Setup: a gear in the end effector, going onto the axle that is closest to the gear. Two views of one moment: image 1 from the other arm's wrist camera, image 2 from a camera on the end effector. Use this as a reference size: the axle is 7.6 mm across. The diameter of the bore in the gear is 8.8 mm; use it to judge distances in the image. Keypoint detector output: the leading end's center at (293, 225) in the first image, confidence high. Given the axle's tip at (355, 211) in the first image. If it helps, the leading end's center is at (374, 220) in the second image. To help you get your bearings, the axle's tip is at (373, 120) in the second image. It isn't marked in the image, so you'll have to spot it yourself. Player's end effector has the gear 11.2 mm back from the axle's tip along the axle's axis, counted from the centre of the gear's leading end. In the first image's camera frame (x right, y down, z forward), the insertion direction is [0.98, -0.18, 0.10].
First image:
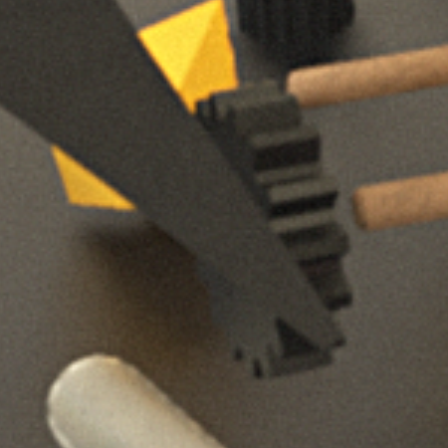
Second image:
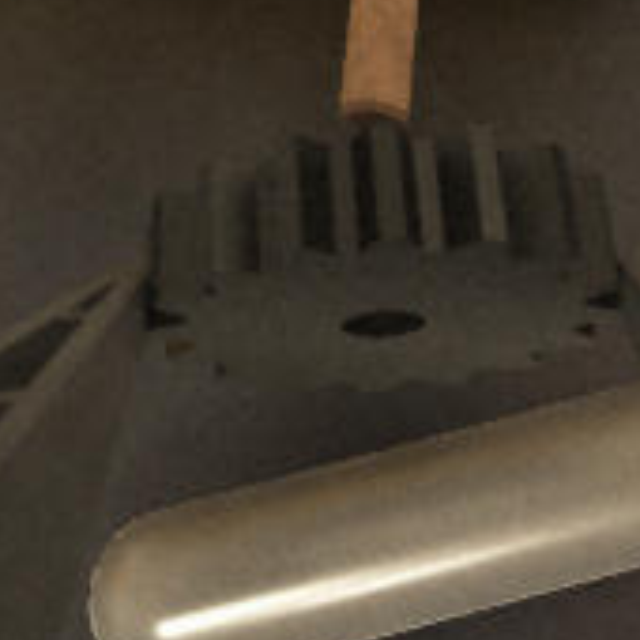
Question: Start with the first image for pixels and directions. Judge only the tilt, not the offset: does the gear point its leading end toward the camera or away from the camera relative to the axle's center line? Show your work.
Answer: If it were straight, the gear would be seen about 81° from end-on
It's seen about 70° from end-on
Its tail end leans 81 - 70 = 11° toward the camera, so its leading end points away from the camera
Answer: away
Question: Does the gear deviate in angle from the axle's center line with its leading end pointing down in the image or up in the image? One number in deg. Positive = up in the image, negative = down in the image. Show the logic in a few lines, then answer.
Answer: Leading end at (293, 225)
10 mm back along its center line: (238, 236)
If it were straight, that would be at (235, 235)
The difference has a component of 1.2 px down in the image
At about 5.93 px/mm, that's 1.2 / 5.93 = 0.2 mm
Its tail end leans asin(0.2 / 10) = 1° that way, so its leading end points up in the image
Answer: 1
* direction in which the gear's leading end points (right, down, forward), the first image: [0.94, -0.19, 0.28]
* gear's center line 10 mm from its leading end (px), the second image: (382, 312)
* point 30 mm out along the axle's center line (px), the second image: (346, 400)
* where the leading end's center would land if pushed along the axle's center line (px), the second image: (383, 121)
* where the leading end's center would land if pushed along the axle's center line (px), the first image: (357, 214)
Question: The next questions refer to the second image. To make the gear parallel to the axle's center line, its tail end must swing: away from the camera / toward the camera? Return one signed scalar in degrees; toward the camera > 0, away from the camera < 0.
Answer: -5
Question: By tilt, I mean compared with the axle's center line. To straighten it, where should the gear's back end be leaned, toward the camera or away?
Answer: It should be leaned away from the camera.
